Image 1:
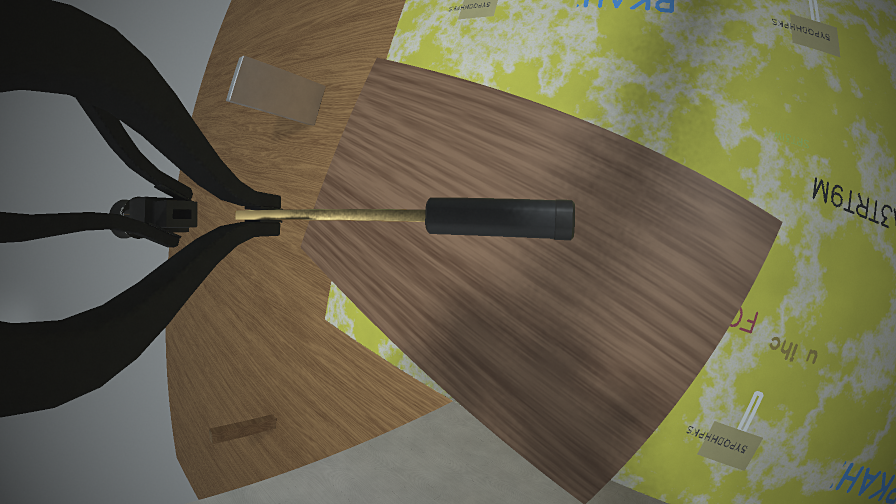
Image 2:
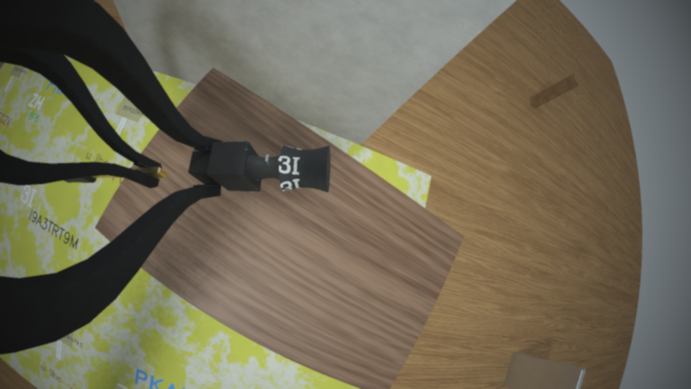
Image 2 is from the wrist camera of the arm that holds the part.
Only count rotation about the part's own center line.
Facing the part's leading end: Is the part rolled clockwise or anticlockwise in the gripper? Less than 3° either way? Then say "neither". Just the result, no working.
Anticlockwise
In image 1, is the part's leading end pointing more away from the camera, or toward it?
Toward
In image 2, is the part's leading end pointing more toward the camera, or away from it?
Away
